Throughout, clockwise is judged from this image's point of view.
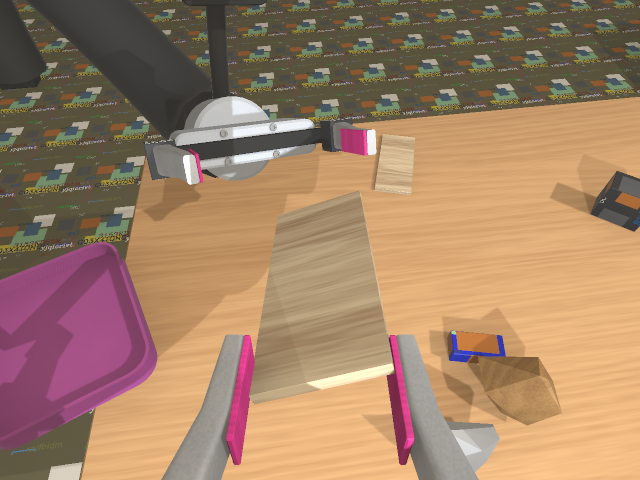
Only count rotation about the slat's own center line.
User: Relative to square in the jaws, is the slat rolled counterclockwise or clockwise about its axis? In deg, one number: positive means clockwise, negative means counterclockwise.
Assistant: -19
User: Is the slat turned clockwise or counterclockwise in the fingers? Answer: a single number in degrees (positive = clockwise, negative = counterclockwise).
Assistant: -19
